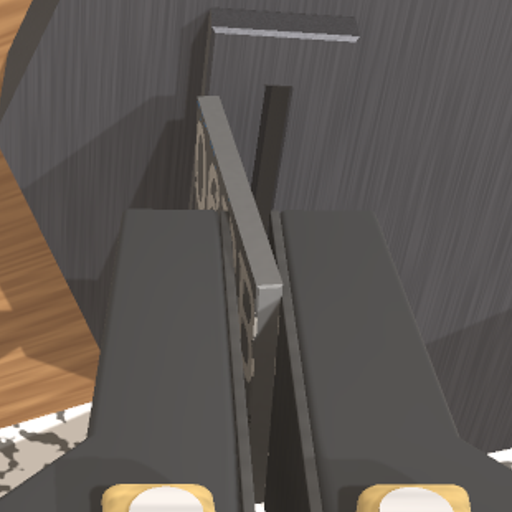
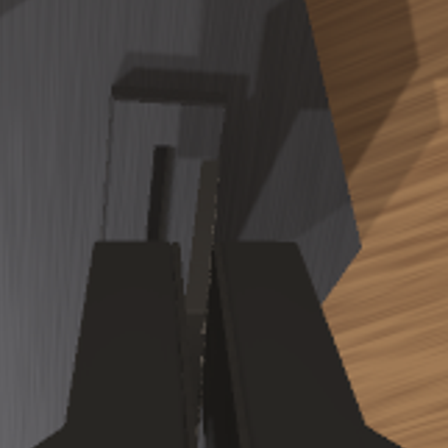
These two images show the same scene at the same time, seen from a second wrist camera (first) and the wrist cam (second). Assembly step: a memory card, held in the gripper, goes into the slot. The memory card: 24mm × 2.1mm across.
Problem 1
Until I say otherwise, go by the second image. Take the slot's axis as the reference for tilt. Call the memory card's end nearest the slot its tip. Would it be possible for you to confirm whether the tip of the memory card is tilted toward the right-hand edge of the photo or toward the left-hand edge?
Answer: It is tilted toward the right-hand edge.
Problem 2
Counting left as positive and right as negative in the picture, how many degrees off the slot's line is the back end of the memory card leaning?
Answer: 8°
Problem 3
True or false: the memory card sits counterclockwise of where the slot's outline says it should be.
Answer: True.
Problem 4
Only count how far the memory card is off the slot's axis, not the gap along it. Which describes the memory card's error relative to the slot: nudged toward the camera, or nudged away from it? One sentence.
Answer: It's nudged away from the camera.
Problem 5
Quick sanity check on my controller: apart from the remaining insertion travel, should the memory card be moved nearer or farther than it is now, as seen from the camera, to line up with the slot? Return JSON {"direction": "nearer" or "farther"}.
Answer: {"direction": "nearer"}
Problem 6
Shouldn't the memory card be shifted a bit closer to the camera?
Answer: Yes
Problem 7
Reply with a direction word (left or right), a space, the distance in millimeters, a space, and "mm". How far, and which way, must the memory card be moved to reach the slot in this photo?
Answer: left 6 mm
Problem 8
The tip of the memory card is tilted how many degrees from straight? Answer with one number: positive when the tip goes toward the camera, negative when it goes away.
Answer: +3°
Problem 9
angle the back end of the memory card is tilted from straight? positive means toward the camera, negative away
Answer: -3°
